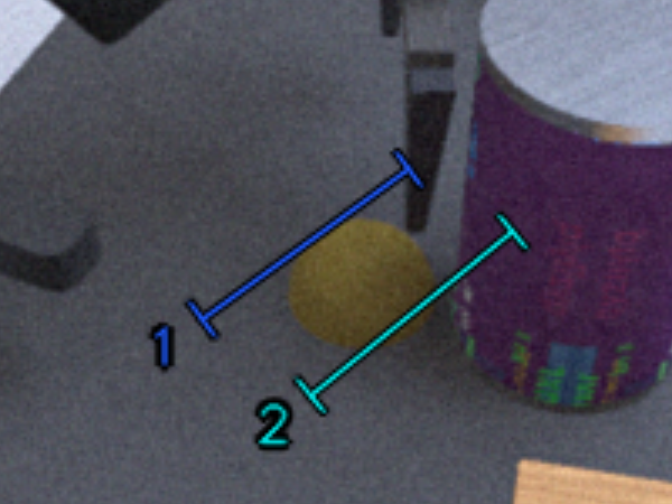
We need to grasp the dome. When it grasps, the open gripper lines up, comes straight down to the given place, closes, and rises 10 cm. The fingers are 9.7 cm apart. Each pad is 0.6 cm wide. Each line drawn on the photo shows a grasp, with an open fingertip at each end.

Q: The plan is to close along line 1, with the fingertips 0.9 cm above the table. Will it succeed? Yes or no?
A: No
